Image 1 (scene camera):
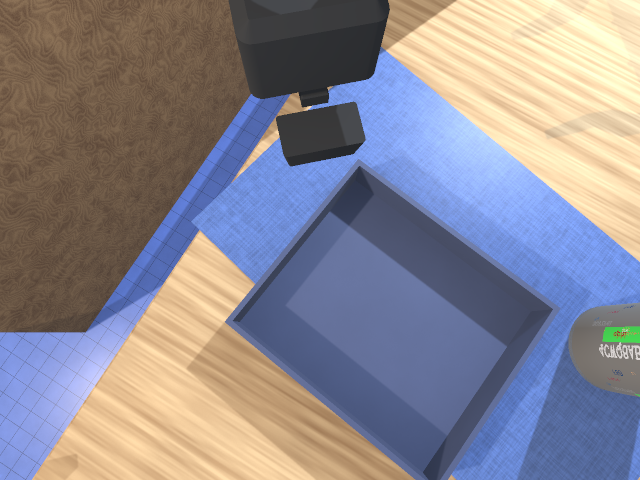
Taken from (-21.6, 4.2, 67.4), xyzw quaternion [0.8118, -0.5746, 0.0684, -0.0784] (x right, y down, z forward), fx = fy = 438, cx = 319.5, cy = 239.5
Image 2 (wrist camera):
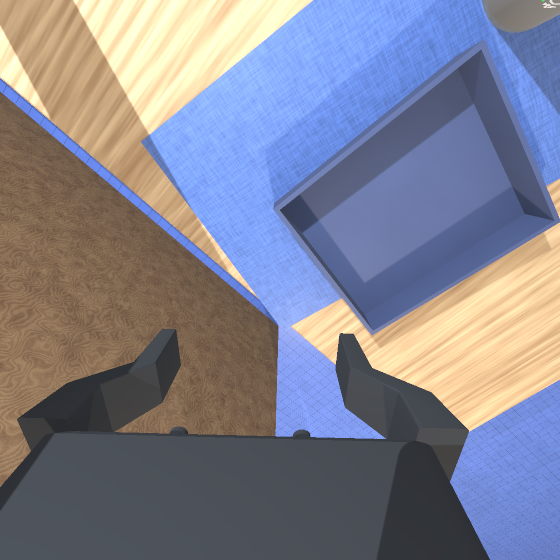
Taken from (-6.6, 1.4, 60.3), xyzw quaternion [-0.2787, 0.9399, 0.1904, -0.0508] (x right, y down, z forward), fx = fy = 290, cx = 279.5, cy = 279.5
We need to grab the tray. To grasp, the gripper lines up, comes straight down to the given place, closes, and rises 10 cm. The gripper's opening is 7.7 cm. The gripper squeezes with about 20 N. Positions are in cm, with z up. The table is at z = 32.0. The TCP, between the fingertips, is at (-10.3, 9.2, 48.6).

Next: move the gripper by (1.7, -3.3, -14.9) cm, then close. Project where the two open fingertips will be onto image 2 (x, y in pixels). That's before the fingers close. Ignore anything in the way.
(231, 215) and (316, 217)

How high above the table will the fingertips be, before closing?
1.7 cm

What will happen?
It's held firmly, and lifts cleanly.

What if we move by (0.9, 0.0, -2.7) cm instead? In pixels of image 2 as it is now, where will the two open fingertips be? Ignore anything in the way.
(180, 311) and (316, 315)

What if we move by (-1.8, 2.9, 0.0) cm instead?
(185, 401) and (330, 404)

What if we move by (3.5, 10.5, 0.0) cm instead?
(46, 446) and (179, 449)

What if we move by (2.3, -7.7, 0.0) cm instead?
(209, 179) and (411, 184)

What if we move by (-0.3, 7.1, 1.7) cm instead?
(114, 467) and (263, 470)

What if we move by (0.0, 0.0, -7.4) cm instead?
(212, 286) and (319, 288)

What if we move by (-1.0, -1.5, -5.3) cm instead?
(230, 289) and (350, 292)
